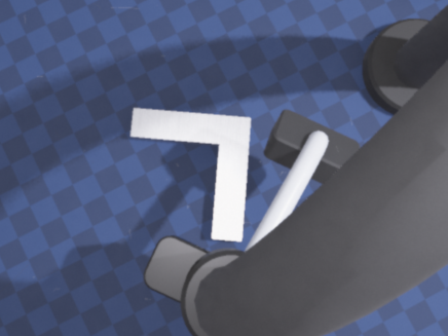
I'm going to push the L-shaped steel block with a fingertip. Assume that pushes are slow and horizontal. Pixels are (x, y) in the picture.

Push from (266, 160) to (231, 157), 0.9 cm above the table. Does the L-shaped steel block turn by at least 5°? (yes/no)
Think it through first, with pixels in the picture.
In the picture, it goes mostly left.
The center of mass is at (208, 156).
The push's line passes through the center of mass.
Pushing left, through the center of mass, slides it with almost no turn.
Answer: no
